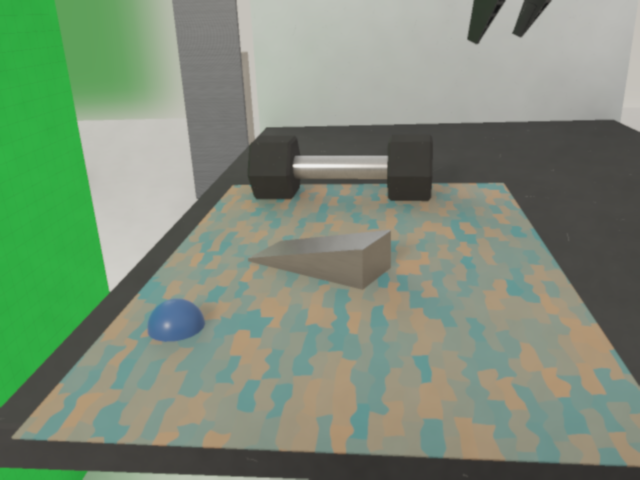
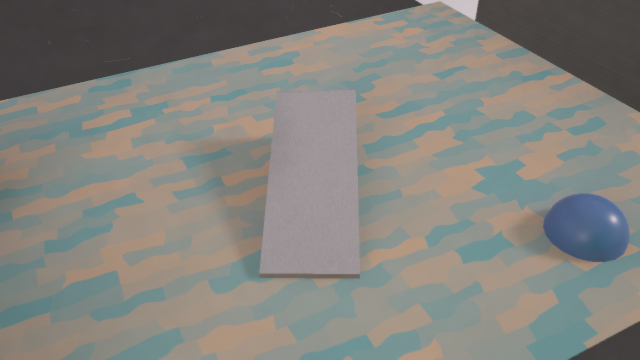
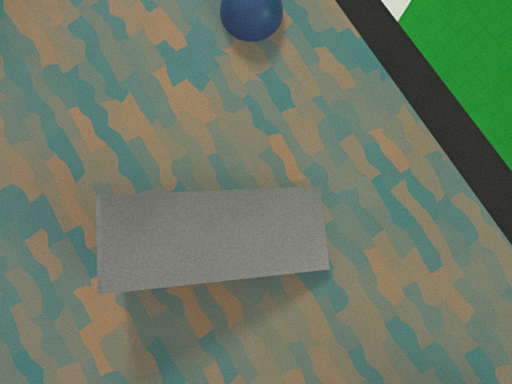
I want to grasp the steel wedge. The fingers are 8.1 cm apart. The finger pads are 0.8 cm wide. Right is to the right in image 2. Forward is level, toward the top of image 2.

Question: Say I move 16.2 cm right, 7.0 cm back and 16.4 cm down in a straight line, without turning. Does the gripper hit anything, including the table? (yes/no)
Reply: yes
